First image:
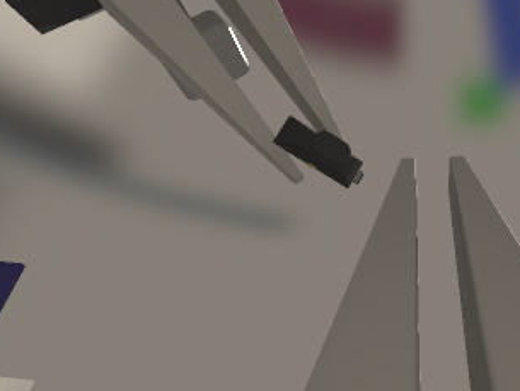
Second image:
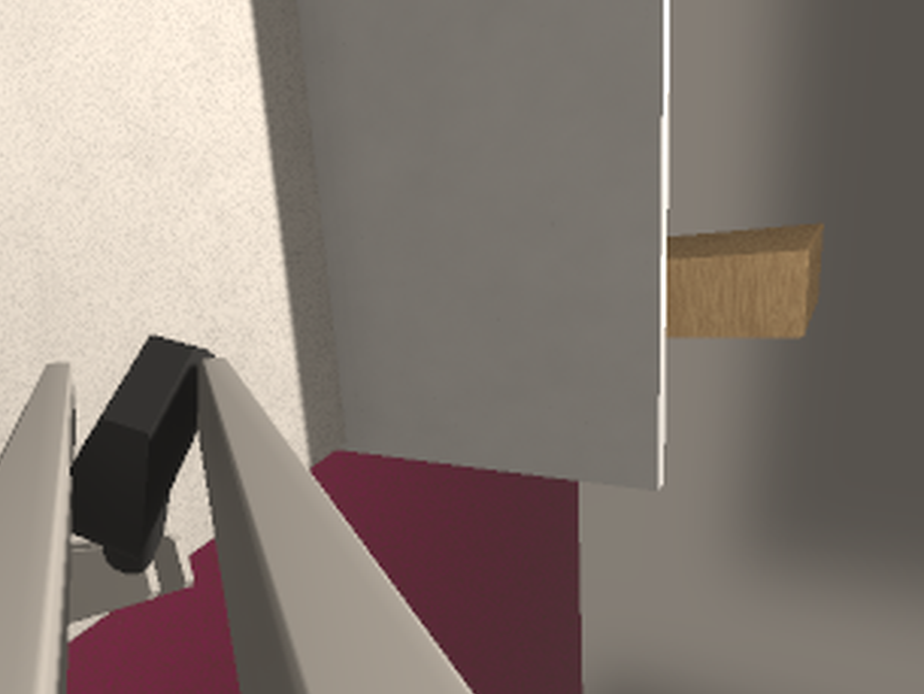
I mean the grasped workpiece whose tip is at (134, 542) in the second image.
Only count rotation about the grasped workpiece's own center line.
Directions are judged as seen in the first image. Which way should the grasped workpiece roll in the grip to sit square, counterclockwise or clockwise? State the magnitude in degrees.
clockwise, 24°
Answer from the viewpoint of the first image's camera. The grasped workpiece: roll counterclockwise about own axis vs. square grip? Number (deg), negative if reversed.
24
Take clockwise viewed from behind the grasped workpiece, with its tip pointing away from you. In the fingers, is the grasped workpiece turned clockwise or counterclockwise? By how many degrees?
clockwise, 24°
